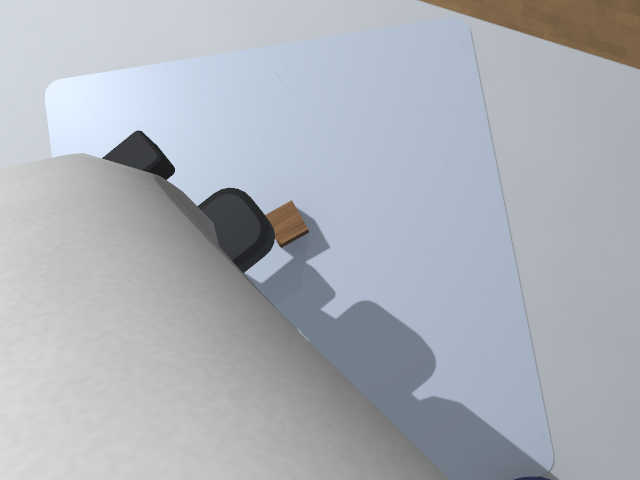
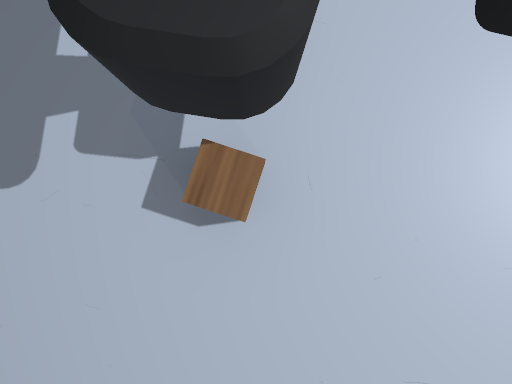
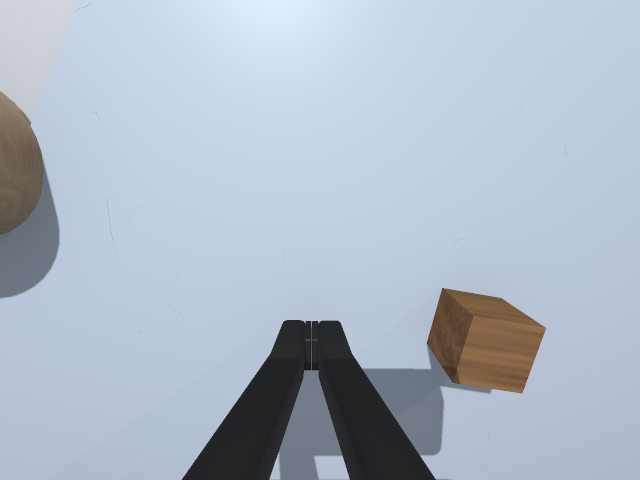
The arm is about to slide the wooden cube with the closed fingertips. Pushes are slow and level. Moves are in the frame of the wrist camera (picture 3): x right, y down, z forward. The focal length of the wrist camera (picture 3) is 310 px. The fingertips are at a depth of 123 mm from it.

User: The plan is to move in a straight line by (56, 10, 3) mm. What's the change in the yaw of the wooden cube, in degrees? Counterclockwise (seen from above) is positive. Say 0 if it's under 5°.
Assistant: 43

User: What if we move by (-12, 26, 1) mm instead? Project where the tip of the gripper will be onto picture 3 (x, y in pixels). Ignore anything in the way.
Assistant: (282, 398)

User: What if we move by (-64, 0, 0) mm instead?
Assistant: (151, 334)
